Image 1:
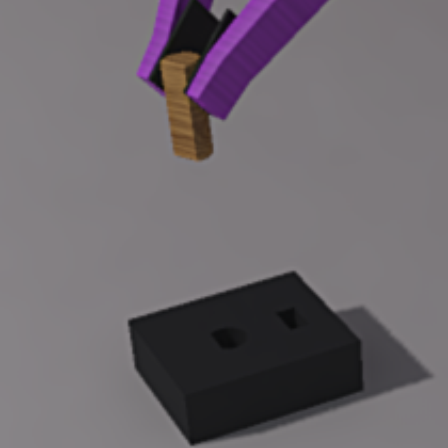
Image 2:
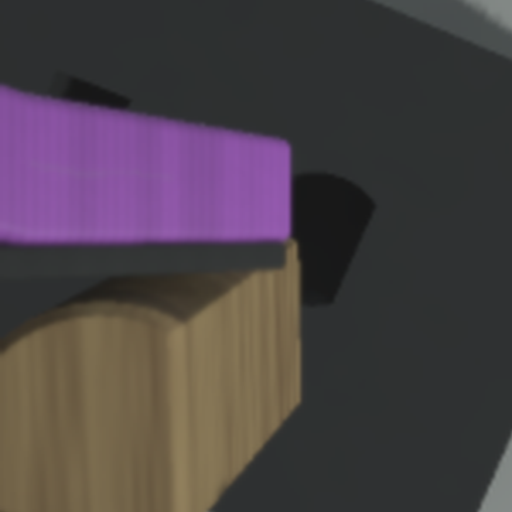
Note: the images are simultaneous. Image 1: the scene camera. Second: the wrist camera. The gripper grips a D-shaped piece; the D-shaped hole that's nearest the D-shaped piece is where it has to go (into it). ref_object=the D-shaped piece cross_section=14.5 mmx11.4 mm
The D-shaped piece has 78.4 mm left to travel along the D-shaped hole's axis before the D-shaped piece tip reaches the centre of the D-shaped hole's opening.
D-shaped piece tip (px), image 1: [193, 155]
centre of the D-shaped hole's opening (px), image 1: [227, 338]
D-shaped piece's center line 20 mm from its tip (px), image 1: [186, 101]
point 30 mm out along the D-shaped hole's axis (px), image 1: [219, 270]
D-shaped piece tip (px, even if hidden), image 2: [240, 321]
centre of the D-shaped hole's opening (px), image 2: [314, 239]
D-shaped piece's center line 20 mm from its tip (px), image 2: [171, 377]
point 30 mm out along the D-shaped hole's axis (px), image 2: [273, 255]
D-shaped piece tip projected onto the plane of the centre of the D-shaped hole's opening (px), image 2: [359, 254]
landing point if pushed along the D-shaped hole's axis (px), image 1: [215, 342]

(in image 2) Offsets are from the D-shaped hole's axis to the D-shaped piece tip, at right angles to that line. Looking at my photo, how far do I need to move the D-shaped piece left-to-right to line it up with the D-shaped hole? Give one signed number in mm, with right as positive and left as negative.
-4.7 mm

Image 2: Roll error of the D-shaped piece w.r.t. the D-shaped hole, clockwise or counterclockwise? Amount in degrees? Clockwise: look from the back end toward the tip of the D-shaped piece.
23 degrees counterclockwise

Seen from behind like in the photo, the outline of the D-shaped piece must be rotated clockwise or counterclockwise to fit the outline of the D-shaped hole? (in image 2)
clockwise

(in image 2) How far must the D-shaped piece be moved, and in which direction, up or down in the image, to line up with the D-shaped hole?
1.9 mm up

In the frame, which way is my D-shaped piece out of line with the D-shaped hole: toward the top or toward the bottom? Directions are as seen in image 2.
bottom

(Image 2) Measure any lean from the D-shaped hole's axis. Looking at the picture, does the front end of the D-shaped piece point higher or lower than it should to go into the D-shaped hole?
higher

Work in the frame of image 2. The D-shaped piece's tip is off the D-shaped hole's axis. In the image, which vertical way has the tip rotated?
Up

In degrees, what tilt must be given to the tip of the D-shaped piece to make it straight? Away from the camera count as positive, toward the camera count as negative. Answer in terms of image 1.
+5°

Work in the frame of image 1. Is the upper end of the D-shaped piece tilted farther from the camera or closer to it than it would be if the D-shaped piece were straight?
farther
